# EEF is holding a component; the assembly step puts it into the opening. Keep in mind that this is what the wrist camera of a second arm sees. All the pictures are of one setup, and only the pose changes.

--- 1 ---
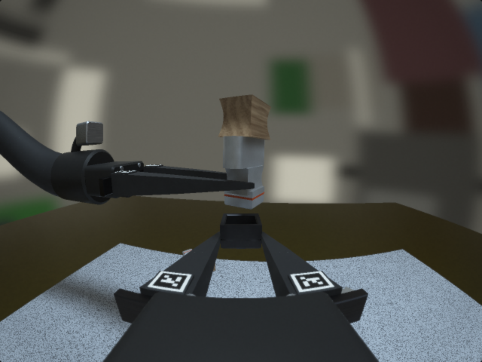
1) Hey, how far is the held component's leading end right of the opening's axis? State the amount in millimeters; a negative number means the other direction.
+3

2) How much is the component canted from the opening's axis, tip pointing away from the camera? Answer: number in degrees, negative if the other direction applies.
+4
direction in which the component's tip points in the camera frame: [-0.02, 0.98, 0.17]
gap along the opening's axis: 16 mm

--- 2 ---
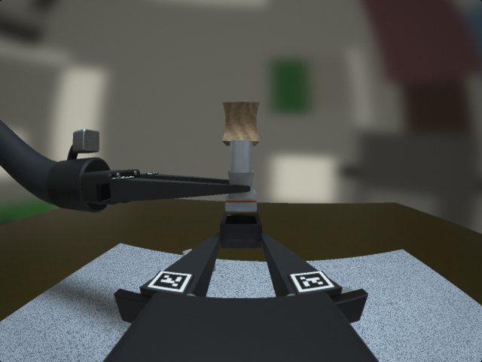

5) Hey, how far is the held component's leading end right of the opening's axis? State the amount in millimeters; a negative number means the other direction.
0

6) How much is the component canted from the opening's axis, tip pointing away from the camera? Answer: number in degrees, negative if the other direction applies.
0
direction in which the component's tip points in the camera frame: [0.00, 0.99, 0.10]
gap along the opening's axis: 11 mm

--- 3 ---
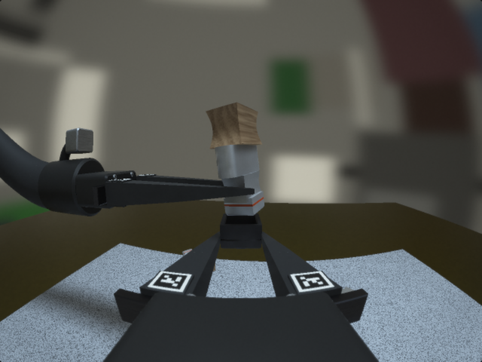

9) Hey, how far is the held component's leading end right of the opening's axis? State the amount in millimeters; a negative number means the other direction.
+5

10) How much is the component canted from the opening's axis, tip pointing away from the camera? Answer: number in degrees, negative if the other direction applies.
+1
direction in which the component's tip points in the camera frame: [0.12, 0.99, 0.12]
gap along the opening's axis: 9 mm

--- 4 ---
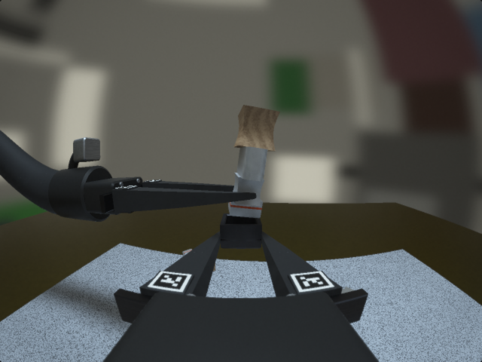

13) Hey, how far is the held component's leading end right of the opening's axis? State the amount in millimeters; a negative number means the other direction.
+2

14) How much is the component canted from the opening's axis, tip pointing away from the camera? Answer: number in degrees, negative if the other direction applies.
+2
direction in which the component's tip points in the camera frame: [-0.13, 0.98, 0.13]
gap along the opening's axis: 7 mm

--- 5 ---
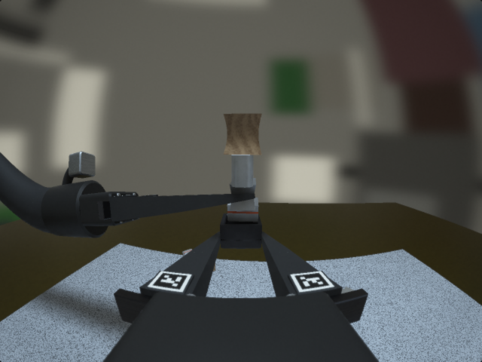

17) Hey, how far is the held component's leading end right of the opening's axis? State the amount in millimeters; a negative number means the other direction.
+3

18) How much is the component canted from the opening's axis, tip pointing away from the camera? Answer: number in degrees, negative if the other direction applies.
+4
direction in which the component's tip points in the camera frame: [0.00, 0.98, 0.18]
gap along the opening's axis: 2 mm

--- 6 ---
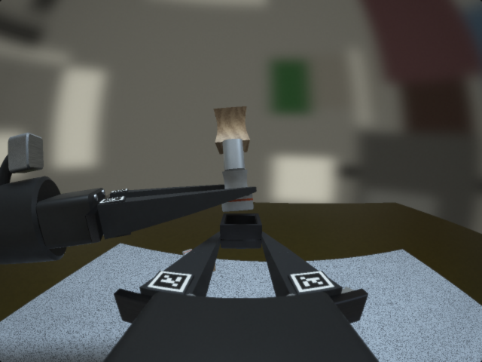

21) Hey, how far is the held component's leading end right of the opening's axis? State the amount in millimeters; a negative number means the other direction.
-3

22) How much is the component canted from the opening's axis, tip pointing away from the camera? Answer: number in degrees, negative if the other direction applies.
-11
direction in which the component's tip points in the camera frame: [0.08, 0.99, -0.08]
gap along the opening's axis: 9 mm

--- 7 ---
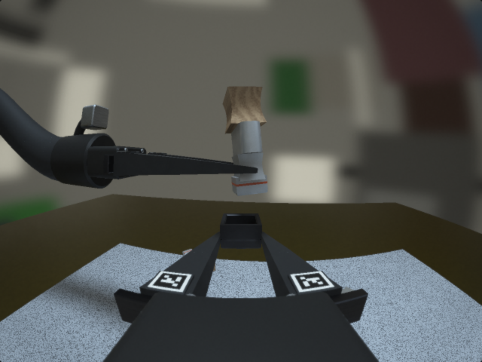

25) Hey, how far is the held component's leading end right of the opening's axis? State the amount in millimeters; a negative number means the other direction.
+8

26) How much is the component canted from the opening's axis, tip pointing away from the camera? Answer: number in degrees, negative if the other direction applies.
-1
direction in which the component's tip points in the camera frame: [0.09, 0.99, 0.08]
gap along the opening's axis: 26 mm

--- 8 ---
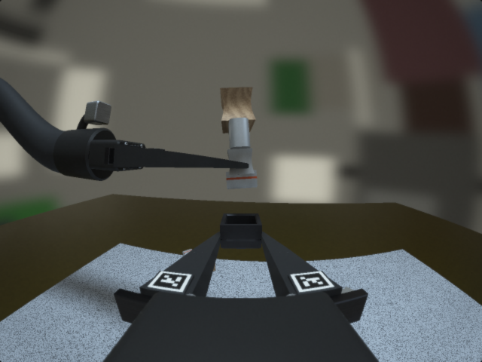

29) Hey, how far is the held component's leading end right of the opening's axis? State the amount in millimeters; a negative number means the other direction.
0

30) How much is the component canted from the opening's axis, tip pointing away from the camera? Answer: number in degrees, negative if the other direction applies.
-5
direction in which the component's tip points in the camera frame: [0.06, 1.00, 0.01]
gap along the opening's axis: 30 mm
